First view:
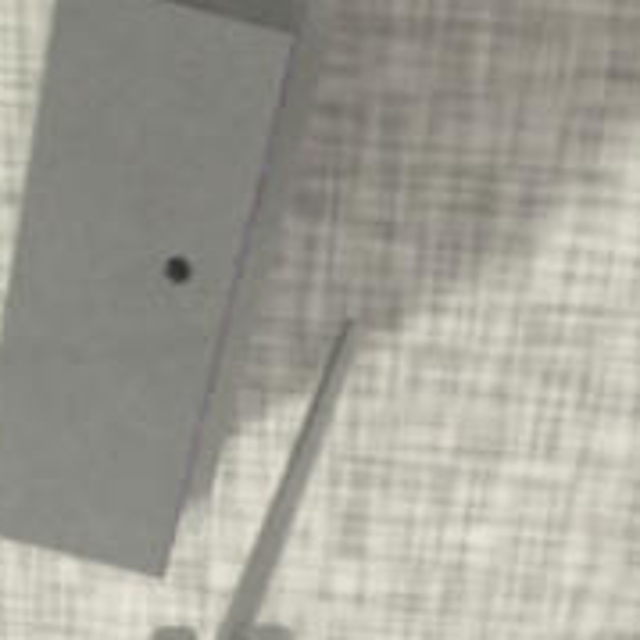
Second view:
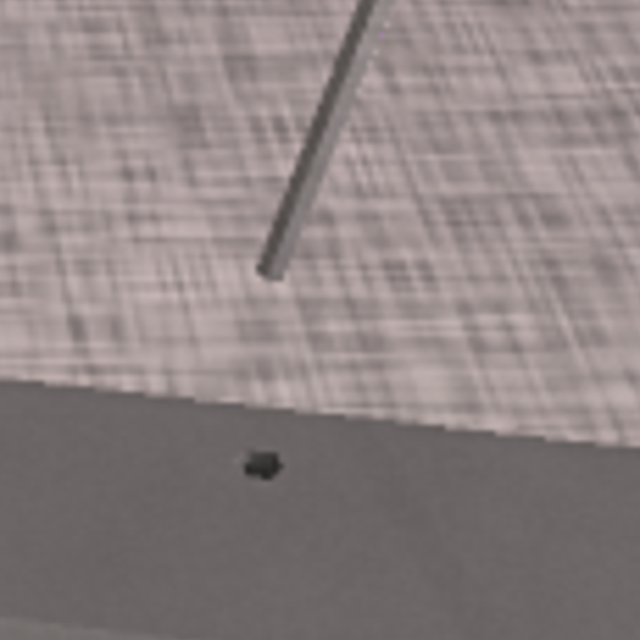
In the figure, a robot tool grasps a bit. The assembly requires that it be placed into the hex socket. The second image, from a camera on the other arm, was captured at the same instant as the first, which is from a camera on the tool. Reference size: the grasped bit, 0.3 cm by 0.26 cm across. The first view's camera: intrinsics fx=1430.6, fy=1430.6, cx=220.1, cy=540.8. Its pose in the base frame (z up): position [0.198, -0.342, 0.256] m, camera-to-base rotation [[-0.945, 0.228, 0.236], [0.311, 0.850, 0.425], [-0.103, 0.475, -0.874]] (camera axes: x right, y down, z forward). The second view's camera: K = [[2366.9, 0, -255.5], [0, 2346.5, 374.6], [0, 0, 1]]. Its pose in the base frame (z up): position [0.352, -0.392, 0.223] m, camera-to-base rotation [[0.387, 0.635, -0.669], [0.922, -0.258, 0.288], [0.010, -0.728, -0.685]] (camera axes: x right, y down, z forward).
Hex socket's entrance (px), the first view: [178, 270]
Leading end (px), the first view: [354, 326]
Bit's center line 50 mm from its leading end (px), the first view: [276, 528]
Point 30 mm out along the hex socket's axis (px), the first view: [143, 354]
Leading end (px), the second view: [270, 271]
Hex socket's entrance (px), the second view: [260, 463]
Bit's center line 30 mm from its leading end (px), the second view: [364, 30]
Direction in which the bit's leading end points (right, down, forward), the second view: [-0.09, 0.63, 0.77]
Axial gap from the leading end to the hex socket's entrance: 1.9 mm
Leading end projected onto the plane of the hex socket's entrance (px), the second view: [267, 286]
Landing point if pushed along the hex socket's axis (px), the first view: [354, 321]
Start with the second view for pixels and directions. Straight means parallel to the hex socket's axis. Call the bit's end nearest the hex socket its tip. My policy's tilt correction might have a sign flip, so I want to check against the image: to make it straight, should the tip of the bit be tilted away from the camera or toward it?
The tip should be tilted toward the camera.
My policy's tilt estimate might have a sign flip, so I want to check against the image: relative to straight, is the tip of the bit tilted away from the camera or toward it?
The tip is tilted away from the camera.
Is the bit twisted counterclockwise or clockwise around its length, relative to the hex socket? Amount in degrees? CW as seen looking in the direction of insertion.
Hard to tell from this view: somewhere between 8° clockwise and 28° counterclockwise. I'd look again from closer, or from another side.
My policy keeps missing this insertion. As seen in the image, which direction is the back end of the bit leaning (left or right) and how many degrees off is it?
Right, 6 degrees
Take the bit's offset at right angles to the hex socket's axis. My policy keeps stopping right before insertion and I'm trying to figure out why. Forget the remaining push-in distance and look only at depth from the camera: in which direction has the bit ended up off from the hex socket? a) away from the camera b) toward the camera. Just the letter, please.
a
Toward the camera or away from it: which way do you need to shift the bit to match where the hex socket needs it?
Toward
